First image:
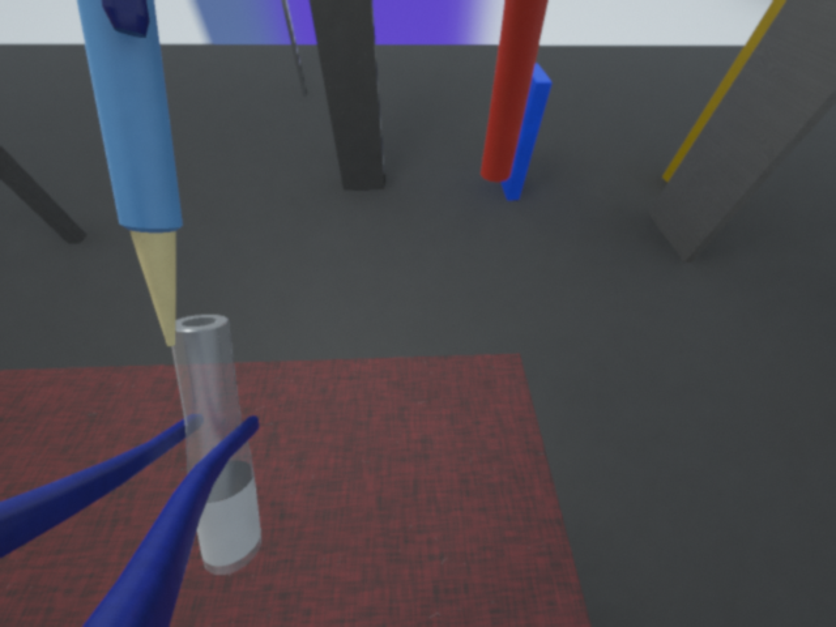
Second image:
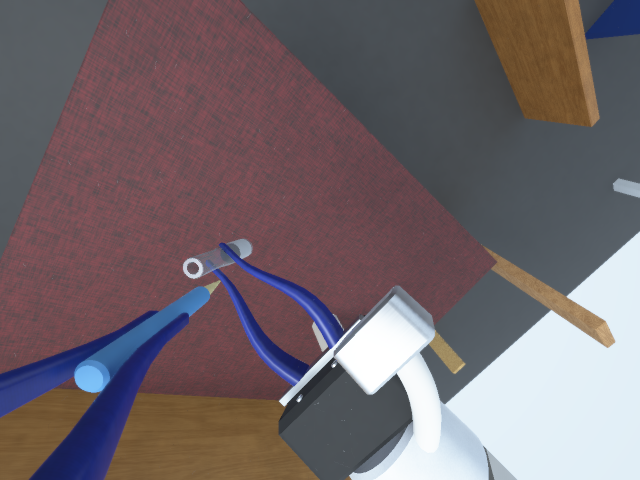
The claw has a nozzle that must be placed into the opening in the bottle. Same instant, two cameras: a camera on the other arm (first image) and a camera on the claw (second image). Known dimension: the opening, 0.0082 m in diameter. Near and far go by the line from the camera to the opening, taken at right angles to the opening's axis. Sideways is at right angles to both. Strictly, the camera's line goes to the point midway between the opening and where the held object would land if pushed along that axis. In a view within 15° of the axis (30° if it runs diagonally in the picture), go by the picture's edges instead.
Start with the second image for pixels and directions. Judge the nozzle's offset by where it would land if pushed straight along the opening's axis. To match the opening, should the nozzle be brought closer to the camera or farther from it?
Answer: Farther
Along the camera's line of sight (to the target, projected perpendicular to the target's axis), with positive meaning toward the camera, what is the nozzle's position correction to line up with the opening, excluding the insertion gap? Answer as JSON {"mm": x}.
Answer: {"mm": -13}
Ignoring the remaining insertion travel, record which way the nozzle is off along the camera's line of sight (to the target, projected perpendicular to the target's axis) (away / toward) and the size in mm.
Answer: Toward, 13 mm
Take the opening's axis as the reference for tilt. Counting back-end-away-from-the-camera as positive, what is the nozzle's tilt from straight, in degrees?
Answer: -6.3 degrees
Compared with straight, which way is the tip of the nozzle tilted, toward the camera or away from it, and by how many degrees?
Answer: Away from the camera, 6.3°
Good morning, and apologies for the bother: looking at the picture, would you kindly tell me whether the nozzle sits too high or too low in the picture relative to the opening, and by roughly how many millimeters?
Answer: Too low, by 15 mm
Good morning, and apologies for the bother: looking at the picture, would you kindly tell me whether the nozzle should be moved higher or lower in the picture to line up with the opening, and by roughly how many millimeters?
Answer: Higher, by 15 mm
